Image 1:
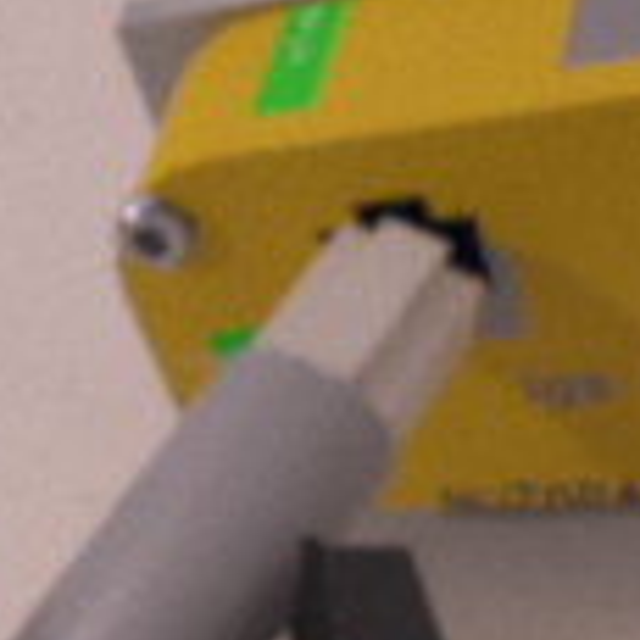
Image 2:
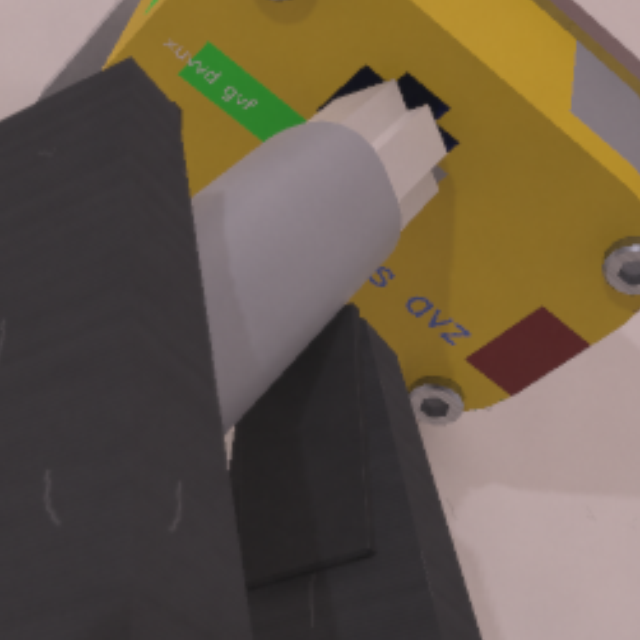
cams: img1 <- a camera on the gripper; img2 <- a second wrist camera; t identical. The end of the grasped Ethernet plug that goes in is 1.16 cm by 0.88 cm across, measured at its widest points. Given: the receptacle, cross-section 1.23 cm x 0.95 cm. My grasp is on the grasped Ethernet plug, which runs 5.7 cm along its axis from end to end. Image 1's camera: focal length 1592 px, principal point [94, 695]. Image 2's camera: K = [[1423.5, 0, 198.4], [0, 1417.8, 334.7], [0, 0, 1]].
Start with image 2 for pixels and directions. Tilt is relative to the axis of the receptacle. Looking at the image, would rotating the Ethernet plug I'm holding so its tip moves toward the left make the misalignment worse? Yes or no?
No

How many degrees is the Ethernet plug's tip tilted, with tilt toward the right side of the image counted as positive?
15°

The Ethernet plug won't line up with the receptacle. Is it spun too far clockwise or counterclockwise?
It's spun 21° too far clockwise.

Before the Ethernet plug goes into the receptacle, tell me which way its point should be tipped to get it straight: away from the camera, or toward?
Toward

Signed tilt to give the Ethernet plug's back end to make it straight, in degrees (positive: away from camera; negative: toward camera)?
+10°

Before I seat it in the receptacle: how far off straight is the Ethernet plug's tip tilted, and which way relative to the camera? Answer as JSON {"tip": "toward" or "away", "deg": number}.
{"tip": "away", "deg": 10}
